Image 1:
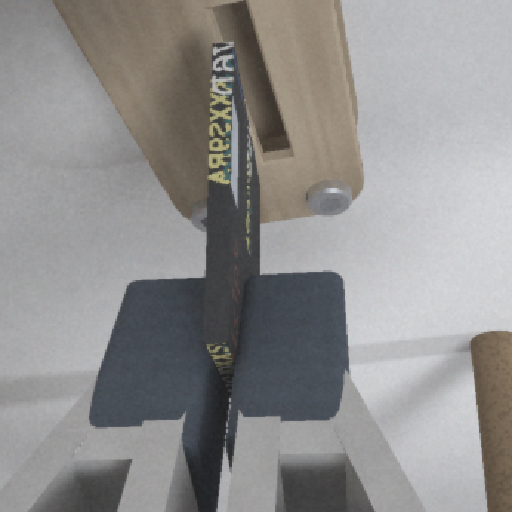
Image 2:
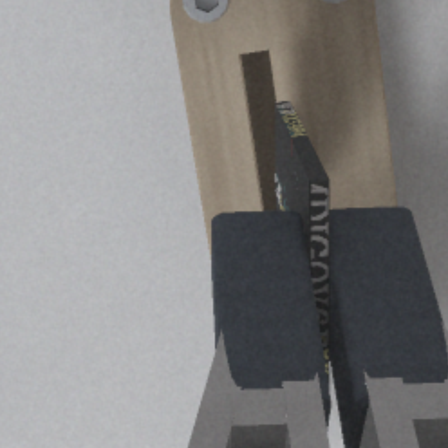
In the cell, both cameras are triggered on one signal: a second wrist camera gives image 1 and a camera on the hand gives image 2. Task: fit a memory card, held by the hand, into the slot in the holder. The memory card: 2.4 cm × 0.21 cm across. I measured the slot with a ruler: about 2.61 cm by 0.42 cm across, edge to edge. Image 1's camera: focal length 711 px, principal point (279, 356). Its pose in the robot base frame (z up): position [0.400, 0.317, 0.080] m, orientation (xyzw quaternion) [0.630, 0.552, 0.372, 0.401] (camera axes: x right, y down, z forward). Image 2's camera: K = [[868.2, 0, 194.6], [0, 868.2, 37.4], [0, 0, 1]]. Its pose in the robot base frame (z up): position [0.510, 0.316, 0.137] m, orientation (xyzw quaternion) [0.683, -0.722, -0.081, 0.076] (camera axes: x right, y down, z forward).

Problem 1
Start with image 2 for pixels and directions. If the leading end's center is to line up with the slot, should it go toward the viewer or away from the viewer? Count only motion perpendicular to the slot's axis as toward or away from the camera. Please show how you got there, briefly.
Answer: Image 2: leading end at (283, 184), slot at (267, 137)
Image 1: leading end at (239, 122), slot at (256, 94)
Let g be the gap along the axis, d the offset away from image 2's camera, and s the offset to the right in image 2
s ≈ 0.5 mm
In image 2 it looks 6.9 mm out along the axis: 0.34 g + 0.94 d - 0.01 s = 6.9
In image 1 it looks 3.0 mm out along the axis: 0.72 g - 0.66 d + 0.22 s = 3.0
Solving: g = 8.1 mm, d = 4.4 mm
Answer: Toward

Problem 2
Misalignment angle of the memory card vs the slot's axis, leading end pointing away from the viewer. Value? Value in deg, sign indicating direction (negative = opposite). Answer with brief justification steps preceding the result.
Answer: Leading end at (283, 184)
30 mm back along its center line: (316, 282)
If it were straight, that would be at (311, 293)
The difference has a component of 9.8 px toward the viewer
At about 8.6 px/mm, that's 9.8 / 8.6 = 1.1 mm
Its back end leans asin(1.1 / 30) = 2° that way, so its leading end points away from the viewer
Answer: 2

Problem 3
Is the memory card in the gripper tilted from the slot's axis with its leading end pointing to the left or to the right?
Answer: Left

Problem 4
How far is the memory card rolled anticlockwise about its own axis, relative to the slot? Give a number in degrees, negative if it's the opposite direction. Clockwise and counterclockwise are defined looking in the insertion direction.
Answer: -7
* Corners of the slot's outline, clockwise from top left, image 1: (207, 10), (245, 2), (293, 158), (264, 163)
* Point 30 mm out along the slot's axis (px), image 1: (259, 310)
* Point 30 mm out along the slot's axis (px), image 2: (288, 224)
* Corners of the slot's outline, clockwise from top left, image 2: (240, 54), (269, 50), (293, 216), (265, 220)
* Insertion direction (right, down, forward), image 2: [0.00, -0.22, 0.98]
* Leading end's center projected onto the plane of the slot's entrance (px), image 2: (277, 163)
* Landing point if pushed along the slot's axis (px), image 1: (239, 69)

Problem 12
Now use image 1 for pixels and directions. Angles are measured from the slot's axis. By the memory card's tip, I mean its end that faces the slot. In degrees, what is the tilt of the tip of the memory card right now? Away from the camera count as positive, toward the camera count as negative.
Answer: -3°

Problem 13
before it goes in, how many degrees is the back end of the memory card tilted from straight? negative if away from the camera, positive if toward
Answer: -3°
